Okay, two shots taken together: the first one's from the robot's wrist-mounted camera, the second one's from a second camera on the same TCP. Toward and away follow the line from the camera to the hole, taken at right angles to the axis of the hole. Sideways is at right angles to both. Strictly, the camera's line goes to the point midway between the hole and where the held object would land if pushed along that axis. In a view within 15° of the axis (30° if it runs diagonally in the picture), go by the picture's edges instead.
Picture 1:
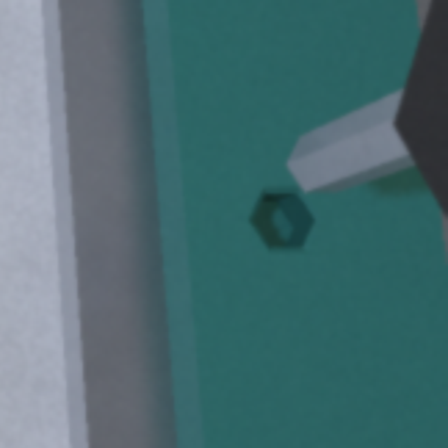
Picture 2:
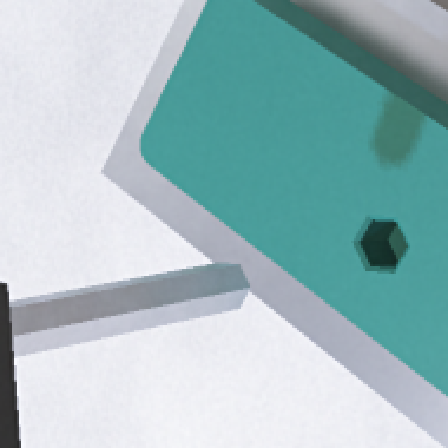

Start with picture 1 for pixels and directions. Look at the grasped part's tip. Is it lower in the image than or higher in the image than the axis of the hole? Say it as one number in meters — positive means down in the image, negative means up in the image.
-0.004
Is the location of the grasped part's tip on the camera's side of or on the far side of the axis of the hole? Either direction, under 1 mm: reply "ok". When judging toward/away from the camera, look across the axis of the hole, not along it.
Camera's side
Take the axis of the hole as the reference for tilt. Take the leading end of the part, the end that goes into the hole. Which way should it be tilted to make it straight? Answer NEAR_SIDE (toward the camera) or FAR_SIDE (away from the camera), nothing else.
NEAR_SIDE
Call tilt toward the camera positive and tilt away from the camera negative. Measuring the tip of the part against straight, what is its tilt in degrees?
-2.9°
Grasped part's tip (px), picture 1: (317, 164)
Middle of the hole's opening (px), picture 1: (285, 219)
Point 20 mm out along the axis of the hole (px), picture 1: (364, 190)
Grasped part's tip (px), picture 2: (230, 285)
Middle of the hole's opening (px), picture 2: (381, 244)
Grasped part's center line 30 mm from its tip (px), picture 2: (50, 321)
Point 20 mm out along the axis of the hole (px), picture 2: (282, 253)
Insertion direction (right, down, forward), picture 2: [0.75, -0.06, 0.66]
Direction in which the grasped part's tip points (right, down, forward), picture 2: [0.75, -0.11, 0.66]
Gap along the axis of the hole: 0.023 m
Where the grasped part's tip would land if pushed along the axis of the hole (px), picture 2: (348, 271)
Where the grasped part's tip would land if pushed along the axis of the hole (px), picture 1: (232, 201)
